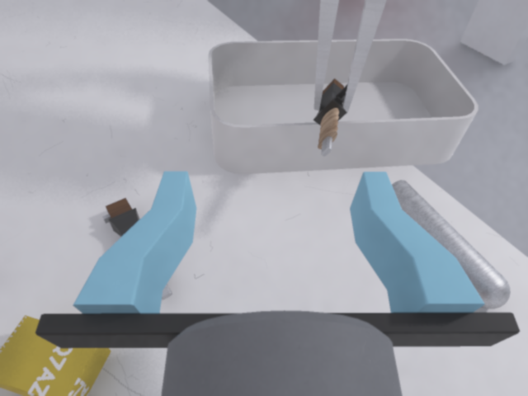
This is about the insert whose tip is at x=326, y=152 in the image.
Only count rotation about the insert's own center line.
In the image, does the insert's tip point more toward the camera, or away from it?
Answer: toward
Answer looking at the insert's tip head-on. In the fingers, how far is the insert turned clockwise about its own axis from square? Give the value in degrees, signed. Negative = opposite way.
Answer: +32
